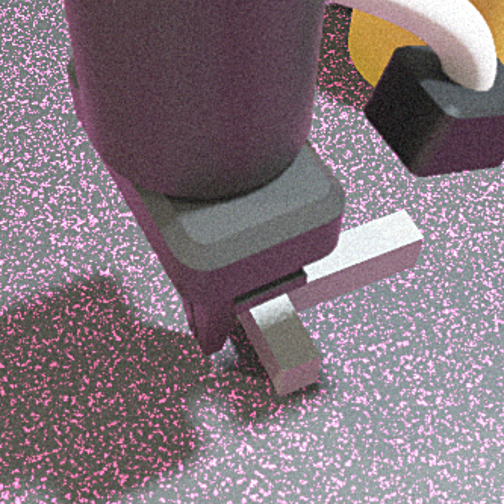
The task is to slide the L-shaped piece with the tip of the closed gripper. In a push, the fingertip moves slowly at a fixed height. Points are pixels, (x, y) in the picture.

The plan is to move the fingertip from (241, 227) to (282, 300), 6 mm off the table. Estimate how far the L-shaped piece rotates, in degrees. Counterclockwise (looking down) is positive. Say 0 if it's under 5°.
25
